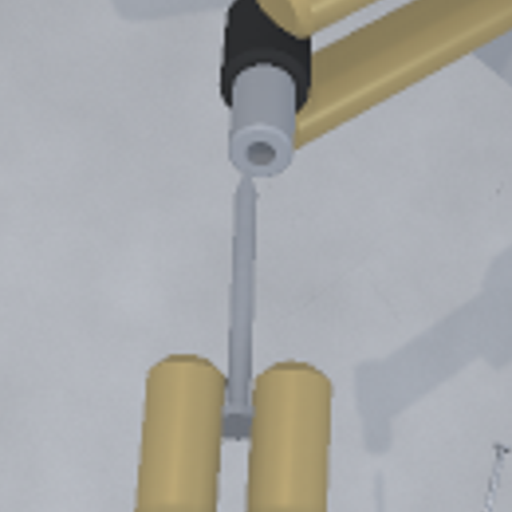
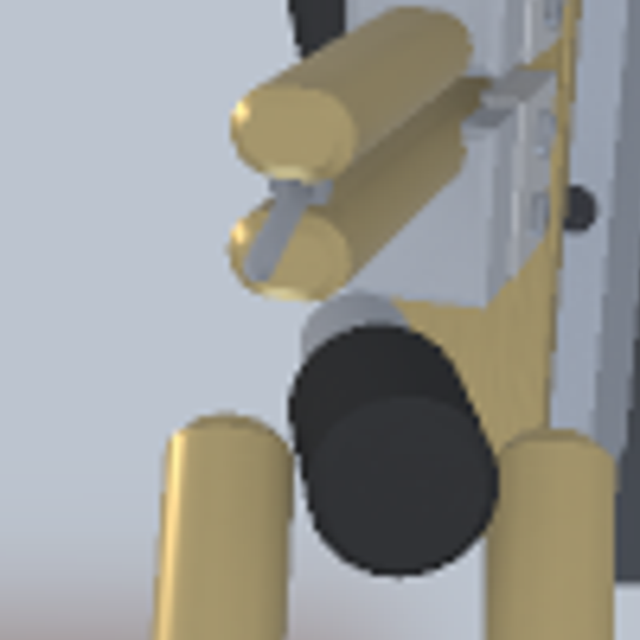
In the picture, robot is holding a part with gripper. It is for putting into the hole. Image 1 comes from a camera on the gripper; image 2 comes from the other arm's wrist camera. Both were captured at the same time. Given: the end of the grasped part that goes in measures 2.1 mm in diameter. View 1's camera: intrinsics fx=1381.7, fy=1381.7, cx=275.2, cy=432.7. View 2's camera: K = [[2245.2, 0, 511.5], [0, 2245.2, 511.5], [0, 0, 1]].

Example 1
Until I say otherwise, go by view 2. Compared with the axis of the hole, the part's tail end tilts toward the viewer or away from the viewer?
Away
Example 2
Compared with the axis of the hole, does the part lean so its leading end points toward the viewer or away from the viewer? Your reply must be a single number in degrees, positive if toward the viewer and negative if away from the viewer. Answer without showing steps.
5
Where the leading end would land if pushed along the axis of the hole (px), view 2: [261, 324]
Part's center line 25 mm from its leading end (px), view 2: [296, 193]
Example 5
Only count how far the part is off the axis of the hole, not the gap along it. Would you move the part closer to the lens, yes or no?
No
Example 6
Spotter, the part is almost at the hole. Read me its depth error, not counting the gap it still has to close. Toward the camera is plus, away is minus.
+2.7 mm
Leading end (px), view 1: [247, 168]
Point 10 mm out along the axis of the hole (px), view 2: [339, 295]
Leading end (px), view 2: [252, 279]
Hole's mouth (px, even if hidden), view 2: [355, 344]
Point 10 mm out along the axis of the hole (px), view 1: [256, 218]
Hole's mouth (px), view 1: [260, 153]
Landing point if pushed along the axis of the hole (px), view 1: [251, 108]
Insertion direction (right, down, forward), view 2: [0.17, 0.38, -0.91]
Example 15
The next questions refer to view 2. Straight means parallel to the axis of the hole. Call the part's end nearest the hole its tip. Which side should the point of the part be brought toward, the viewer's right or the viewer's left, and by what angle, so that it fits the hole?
The viewer's right, 10°
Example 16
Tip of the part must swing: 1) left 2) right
2
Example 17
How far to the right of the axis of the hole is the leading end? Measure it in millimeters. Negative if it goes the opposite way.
-5.1
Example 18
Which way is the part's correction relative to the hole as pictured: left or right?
Right
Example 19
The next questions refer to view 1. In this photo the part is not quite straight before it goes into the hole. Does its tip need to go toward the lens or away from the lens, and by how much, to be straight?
Away from the lens, 11°
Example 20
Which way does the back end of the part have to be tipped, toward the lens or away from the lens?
Toward the lens
